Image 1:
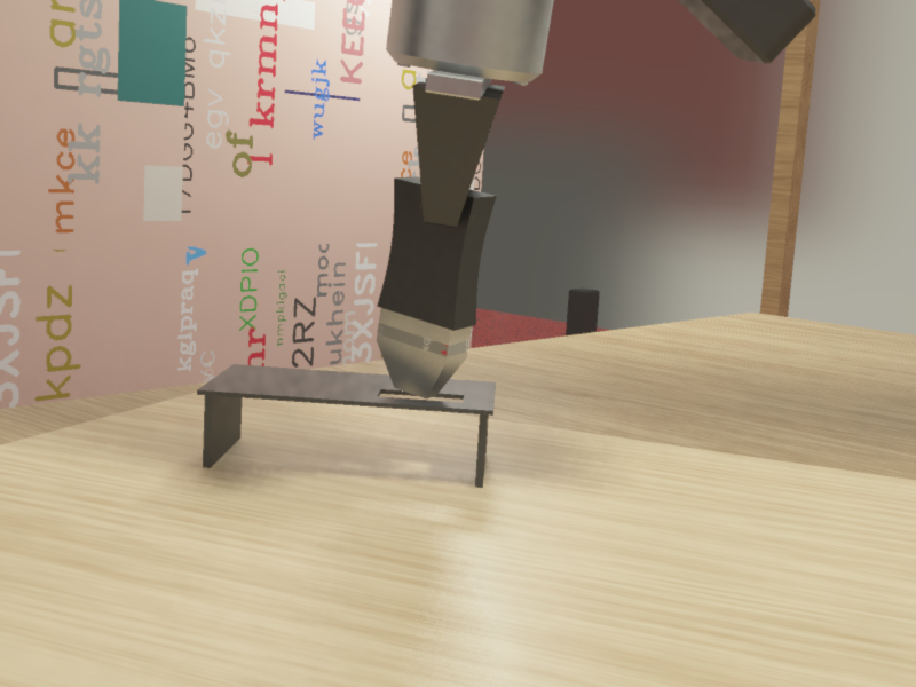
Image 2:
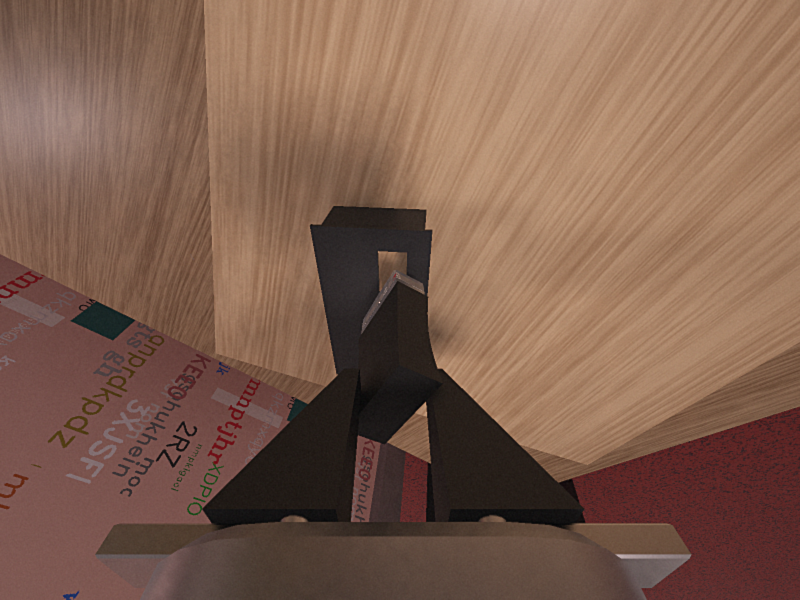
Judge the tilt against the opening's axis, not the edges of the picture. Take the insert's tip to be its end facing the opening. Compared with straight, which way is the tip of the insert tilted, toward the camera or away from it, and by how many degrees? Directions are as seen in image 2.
Away from the camera, 6°
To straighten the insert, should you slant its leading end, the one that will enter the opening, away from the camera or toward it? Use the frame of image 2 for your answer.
toward
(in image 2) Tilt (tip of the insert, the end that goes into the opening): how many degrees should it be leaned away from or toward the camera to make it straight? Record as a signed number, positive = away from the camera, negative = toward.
-6°
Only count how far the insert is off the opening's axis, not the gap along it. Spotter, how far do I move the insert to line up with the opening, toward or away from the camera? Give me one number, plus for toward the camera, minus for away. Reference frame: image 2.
+2.3 mm
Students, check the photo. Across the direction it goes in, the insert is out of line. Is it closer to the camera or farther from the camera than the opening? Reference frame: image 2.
Farther
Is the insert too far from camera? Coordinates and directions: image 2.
Yes
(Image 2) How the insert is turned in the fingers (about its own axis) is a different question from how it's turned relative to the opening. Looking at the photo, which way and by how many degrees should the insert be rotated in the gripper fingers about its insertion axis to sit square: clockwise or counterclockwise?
counterclockwise, 30°
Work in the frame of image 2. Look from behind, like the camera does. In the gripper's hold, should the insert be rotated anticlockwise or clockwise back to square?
It should be rotated anticlockwise by 30 degrees.
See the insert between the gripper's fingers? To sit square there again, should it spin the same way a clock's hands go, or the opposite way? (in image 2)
It should spin the opposite way to a clock's hands, by 30°.
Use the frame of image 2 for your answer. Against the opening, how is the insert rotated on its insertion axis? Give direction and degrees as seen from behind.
Clockwise 30°
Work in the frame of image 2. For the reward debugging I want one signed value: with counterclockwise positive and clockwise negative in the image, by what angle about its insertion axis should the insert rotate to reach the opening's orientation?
30°
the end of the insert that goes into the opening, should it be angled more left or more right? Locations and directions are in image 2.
right
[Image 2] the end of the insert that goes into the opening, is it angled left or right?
left
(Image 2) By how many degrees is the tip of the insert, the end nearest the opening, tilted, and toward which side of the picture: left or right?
5° to the left
